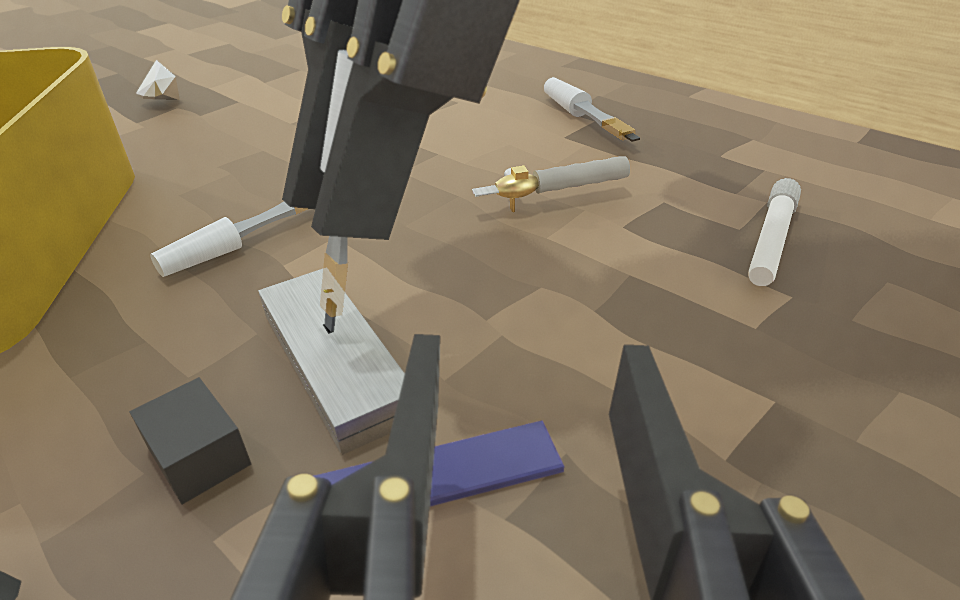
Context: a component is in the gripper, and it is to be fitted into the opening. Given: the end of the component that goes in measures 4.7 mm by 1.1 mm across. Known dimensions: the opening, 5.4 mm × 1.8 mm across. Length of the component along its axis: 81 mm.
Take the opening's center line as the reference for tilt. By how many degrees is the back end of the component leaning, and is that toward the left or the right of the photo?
16°, toward the right.

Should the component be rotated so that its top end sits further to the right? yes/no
no

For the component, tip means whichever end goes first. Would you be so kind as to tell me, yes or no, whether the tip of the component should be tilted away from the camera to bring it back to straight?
Yes

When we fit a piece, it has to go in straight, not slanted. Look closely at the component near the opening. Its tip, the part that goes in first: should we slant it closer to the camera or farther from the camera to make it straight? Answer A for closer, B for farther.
B

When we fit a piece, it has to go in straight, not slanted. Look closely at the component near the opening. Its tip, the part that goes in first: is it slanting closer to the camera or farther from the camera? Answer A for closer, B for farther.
A

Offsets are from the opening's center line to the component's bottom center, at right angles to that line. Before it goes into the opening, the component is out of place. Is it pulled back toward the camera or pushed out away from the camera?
Pulled back

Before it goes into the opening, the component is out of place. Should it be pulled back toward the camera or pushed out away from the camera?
Pushed out
